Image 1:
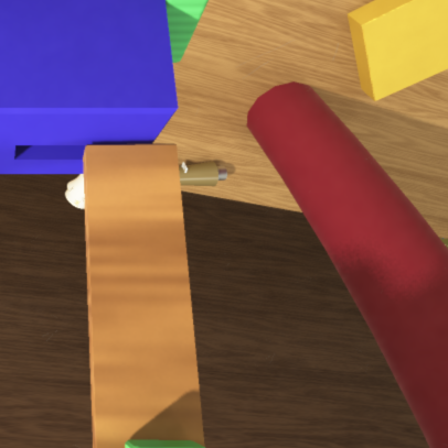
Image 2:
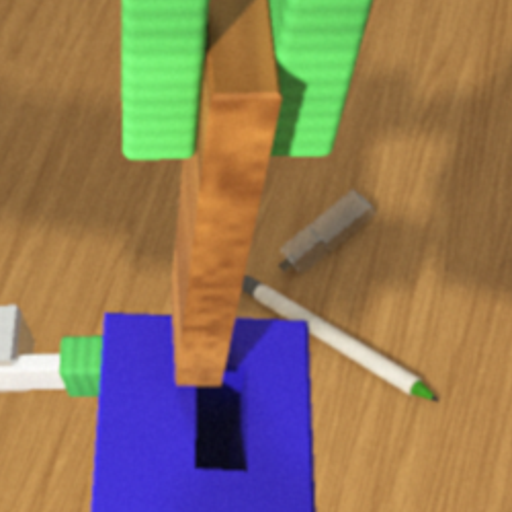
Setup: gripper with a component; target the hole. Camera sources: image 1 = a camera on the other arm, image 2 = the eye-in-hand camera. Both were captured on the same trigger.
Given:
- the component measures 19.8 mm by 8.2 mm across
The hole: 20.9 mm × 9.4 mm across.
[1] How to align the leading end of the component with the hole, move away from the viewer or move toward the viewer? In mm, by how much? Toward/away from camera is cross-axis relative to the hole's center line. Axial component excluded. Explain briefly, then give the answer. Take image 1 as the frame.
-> Image 1: leading end at (127, 149), hole at (58, 152)
Image 2: leading end at (195, 338), hole at (221, 416)
Let g be the gap along the axis, d the offset away from image 1's camera, and s the offset to the right in image 1
s ≈ 15.8 mm
In image 1 it looks 0.0 mm out along the axis: 0.93 g + 0.36 d - 0.02 s = 0.0
In image 2 it looks -7.5 mm across the axis (right is positive): 0.94 d - 0.34 s = -7.5
Solving: g = 1.2 mm, d = -2.3 mm
Answer: 2.3 mm away
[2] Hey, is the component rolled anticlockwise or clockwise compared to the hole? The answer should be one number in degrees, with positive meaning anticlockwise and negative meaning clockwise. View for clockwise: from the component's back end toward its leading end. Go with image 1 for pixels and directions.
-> 4
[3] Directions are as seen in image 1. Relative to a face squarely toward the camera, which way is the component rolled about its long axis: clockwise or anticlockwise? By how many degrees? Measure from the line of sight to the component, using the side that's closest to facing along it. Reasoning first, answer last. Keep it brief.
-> Across its leading end, its midline runs from (86, 150) to (170, 149)
Square to the camera, that would run from (86, 152) to (171, 146)
So it's rolled about 10° clockwise
Answer: 10° clockwise
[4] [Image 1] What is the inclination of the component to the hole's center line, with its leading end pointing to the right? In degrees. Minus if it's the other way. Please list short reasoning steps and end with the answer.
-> Leading end at (127, 149)
50 mm back along its center line: (142, 383)
If it were straight, that would be at (147, 384)
The difference has a component of 4.9 px to the left
At about 5.18 px/mm, that's 4.9 / 5.18 = 0.9 mm
Its back end leans asin(0.9 / 50) = 1° that way, so its leading end points to the right
Answer: 1
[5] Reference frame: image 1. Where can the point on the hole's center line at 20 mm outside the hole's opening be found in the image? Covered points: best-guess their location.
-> (62, 235)
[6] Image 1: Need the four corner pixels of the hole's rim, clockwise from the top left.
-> (15, 145), (106, 145), (99, 159), (14, 159)
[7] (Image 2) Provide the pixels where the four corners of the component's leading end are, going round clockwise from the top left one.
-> (173, 295), (211, 295), (217, 383), (178, 384)
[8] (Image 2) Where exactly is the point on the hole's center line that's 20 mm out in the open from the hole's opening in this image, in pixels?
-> (231, 365)
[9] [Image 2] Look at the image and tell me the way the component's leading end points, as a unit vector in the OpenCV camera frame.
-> [0.02, 0.45, 0.89]
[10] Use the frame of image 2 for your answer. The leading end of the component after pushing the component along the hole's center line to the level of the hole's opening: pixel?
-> (194, 342)
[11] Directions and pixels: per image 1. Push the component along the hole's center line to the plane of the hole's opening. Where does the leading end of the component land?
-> (127, 144)
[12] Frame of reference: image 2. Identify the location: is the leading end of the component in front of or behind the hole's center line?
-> Behind
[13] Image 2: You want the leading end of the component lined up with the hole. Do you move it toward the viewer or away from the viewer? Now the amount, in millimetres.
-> 14.4 mm toward
